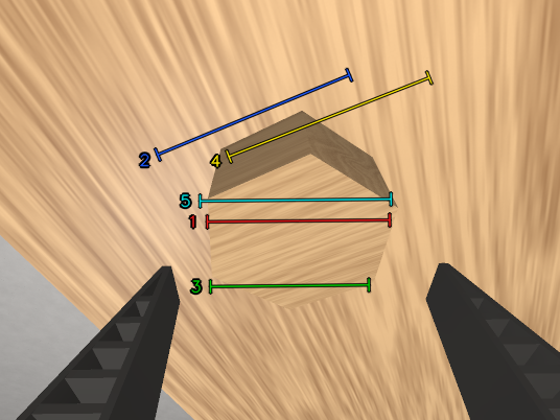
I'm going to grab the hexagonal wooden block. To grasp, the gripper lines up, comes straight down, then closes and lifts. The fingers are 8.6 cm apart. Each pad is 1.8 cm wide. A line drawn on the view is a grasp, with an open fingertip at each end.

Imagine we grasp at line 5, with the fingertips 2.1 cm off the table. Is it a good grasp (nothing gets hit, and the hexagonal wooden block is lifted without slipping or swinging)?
Yes
